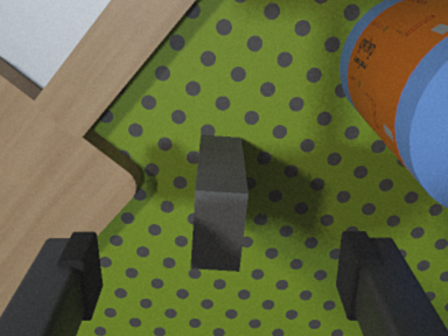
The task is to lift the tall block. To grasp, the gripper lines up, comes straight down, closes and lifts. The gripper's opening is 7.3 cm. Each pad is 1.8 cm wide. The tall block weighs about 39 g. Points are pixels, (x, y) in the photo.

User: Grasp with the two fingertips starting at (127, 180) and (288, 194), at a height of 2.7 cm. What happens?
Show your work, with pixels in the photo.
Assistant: Way in: clear.
The fingers overlap it by 3.3 cm from their tips.
Width at the pads: 1.9 cm
Once gripped, the pads press on it head-on.
Weight: about 39 g
Center of mass: (218, 196), 0.3 cm horizontally from the middle of where it's gripped
The pads can hold that.
Answer: It's held firmly, and lifts cleanly.
